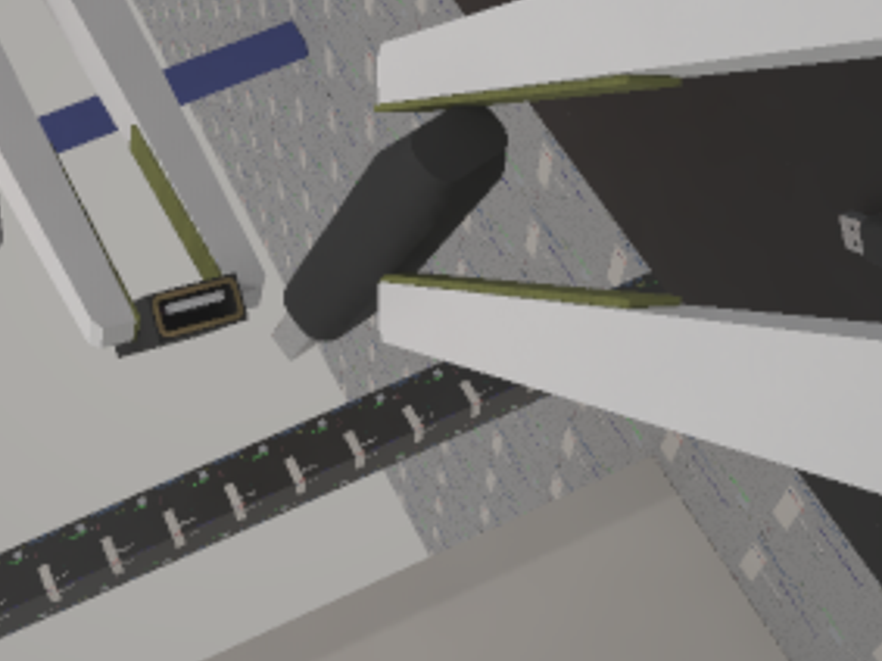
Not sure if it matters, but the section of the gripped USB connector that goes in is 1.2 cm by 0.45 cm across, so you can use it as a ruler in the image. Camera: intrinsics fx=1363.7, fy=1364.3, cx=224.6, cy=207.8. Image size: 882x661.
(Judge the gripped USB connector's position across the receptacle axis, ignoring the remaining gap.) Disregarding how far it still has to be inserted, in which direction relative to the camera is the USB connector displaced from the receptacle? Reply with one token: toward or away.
away

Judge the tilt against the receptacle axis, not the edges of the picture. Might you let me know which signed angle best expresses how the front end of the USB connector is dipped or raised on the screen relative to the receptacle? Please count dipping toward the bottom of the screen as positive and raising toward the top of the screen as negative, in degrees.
+15.1°

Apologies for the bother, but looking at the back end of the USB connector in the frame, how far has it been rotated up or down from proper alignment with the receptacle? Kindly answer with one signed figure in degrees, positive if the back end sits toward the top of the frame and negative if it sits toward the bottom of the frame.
+15.1°

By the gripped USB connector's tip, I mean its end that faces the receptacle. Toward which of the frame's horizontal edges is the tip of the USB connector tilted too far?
Toward the bottom edge

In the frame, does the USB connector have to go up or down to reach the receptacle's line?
It has to go up in the frame.

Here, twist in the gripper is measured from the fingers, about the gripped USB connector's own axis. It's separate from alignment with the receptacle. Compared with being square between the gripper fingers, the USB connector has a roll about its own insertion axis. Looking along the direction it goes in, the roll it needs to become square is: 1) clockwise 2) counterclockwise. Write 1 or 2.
1

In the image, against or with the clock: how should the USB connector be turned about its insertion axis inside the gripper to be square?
with the clock

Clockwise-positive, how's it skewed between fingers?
-30.6°

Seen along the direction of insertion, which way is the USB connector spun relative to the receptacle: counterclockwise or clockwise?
It's spun counterclockwise.

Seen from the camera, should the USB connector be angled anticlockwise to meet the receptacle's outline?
No
